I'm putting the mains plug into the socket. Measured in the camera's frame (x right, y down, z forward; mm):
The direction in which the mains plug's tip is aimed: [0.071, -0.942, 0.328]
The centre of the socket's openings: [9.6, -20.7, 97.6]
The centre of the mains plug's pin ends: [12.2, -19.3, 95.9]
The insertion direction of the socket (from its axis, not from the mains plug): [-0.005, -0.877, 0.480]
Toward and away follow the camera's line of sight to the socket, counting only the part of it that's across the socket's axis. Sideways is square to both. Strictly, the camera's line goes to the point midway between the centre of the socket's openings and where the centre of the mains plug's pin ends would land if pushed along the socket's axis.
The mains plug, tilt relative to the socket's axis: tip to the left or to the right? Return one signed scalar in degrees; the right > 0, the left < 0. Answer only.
6
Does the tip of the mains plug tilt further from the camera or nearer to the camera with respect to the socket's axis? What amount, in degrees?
nearer, 9°
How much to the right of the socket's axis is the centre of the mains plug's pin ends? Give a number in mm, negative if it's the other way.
3
